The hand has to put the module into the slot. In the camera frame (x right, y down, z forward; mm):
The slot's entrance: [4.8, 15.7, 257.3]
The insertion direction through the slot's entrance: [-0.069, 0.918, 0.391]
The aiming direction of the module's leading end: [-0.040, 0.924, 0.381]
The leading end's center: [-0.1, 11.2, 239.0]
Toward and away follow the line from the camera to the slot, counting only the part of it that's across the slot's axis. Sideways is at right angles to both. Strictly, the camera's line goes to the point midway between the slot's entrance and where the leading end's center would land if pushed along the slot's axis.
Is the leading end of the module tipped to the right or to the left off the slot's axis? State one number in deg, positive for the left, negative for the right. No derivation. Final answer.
-2

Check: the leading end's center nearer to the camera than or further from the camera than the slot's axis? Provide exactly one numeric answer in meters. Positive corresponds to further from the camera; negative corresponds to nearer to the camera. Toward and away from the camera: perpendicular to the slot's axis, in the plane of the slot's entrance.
-0.0154

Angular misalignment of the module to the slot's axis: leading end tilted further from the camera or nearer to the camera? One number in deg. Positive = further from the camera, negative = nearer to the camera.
-1

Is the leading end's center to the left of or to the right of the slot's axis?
left
